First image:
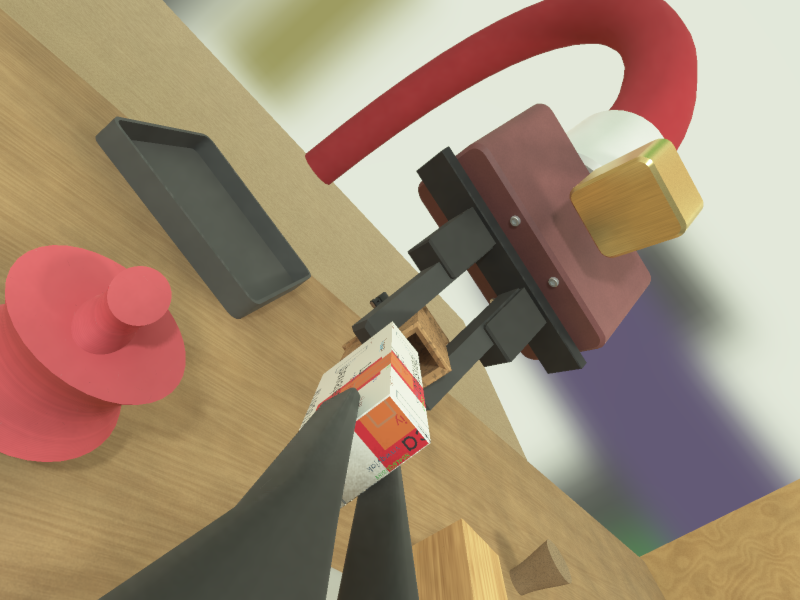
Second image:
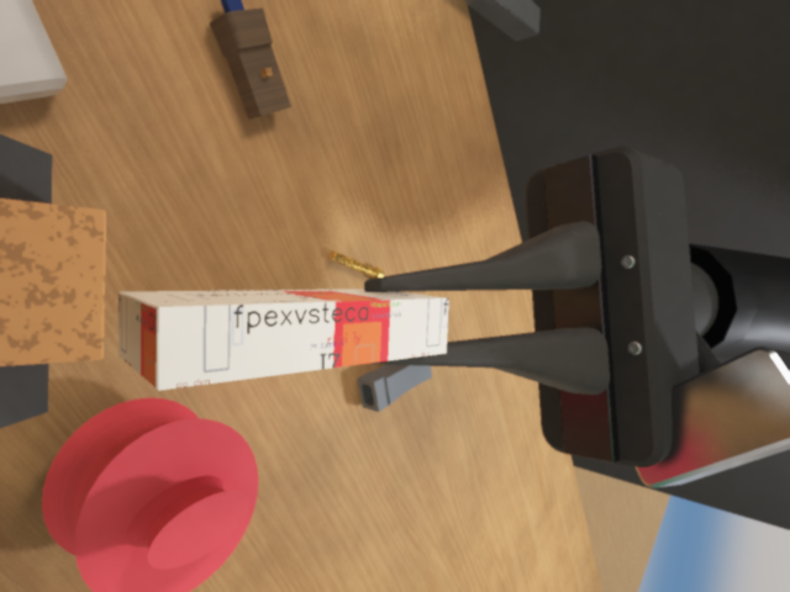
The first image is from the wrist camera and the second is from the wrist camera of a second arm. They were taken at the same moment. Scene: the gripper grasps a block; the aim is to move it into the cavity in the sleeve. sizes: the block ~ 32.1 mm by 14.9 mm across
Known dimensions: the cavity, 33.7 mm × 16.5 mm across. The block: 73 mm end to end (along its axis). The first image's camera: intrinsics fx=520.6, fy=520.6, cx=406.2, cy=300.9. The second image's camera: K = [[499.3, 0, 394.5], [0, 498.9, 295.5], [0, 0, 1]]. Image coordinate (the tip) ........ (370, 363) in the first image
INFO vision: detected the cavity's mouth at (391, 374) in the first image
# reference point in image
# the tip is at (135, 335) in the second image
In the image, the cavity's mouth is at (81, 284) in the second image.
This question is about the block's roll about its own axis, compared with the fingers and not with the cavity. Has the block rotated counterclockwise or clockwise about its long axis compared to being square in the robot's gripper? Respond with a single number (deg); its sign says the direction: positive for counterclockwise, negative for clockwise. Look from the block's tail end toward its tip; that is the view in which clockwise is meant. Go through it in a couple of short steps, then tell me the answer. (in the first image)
Across its tip, its midline runs from (357, 347) to (383, 378)
Square in the fingers, that would run from (360, 346) to (380, 380)
So it's rolled about 9° counterclockwise
Answer: 9
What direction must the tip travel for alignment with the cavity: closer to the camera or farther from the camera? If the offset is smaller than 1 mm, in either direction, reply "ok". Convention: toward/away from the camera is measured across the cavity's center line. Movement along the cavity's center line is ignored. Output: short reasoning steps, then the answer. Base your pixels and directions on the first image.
The first image: tip at (370, 363), cavity at (391, 374)
The second image: tip at (135, 335), cavity at (81, 284)
Let g be the gap along the axis, d the offset away from the first image's camera, and s the offset to the right in the first image
s ≈ -8.4 mm
In the first image it looks -2.9 mm out along the axis: 0.31 g + 0.95 d + 0.06 s = -2.9
In the second image it looks 9.3 mm out along the axis: 0.99 g - 0.11 d + 0.11 s = 9.3
Solving: g = 9.7 mm, d = -5.7 mm
Answer: farther
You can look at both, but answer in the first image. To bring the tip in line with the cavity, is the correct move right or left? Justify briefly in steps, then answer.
Tip at (370, 363), cavity at (391, 374)
Gap along the axis ≈ 9.7 mm
Pushed straight in, it lands at (372, 356)
Its miss has a component of 22.0 px left
Scale that way ≈ 2.61 px/mm
Offset = 22.0 / 2.61 = 8.4 mm
Answer: right
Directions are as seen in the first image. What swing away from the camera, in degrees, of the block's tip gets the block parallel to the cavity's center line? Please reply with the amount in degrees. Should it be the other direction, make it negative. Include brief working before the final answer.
If it were straight, the block would be seen about 17° from end-on
It's seen about 18° from end-on
Its tail end leans 18 - 17 = 1° farther from the camera, so its tip points closer to the camera
Answer: 1
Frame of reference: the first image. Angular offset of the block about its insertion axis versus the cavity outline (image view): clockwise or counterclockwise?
counterclockwise
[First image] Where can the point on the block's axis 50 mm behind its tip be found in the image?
(361, 419)
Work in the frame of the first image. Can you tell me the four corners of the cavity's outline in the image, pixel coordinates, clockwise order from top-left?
(342, 380), (415, 333), (439, 368), (367, 414)
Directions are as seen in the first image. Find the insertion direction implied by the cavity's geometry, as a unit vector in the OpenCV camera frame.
[0.02, -0.17, 0.99]
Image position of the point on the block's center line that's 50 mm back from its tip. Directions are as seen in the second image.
(343, 322)
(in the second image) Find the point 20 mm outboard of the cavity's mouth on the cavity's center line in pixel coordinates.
(191, 287)
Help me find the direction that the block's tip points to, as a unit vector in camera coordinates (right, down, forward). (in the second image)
[-0.77, 0.02, -0.64]
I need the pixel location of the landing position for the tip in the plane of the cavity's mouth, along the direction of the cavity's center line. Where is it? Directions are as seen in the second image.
(79, 337)
